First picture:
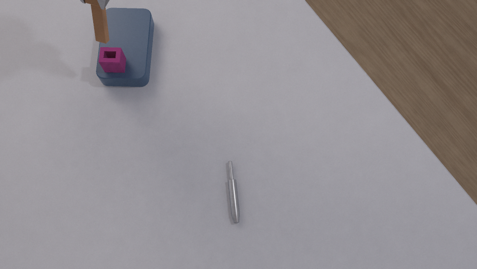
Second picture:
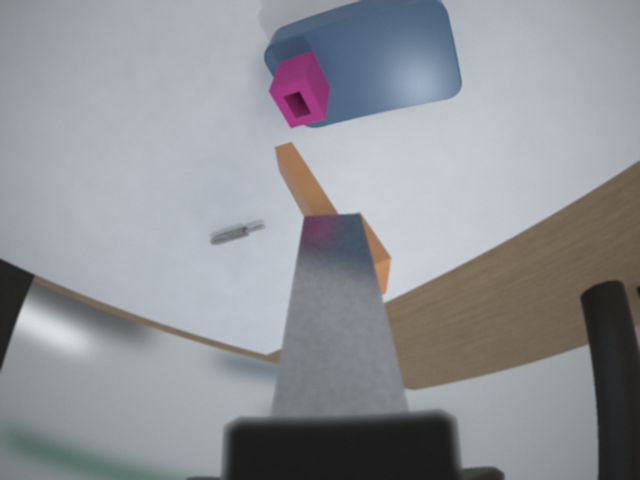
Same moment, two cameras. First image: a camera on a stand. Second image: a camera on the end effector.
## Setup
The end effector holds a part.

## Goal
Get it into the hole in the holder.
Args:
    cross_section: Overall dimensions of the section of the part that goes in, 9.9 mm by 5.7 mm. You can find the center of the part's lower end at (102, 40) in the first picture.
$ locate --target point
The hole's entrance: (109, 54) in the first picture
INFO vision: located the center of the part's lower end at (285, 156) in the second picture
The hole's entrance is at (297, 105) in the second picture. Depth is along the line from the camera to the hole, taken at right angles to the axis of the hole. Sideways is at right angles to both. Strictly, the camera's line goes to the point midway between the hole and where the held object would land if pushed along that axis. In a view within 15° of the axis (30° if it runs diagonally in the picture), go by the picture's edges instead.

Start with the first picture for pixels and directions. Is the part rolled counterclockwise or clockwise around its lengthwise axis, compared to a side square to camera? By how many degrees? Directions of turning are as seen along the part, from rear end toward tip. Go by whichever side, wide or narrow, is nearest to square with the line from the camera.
35° clockwise
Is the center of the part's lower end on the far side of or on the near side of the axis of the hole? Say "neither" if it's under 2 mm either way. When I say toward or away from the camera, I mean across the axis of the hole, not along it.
neither
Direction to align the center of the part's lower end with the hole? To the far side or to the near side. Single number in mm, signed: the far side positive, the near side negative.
0.6
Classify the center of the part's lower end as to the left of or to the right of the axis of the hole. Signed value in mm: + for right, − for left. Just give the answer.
0.3
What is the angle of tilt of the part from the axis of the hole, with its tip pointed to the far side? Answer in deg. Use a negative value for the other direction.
-24
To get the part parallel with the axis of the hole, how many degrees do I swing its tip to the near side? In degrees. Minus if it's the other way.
-24
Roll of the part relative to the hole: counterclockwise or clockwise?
clockwise
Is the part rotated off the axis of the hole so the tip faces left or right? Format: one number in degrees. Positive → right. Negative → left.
-18
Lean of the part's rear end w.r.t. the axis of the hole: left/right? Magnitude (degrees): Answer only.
18° right
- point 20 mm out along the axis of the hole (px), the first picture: (104, 44)
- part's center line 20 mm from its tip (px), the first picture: (100, 20)
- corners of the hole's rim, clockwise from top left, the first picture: (104, 51), (116, 51), (115, 58), (103, 57)
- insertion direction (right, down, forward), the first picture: [0.01, 0.30, 0.95]
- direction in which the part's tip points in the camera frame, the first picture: [-0.07, 0.72, 0.69]
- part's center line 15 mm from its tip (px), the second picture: (301, 184)
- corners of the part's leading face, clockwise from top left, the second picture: (274, 146), (291, 141), (295, 165), (278, 171)
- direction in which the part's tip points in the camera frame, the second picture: [-0.38, -0.69, 0.61]
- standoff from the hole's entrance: 27.4 mm
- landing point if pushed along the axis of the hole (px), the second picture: (297, 106)
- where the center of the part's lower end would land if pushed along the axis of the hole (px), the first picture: (110, 55)
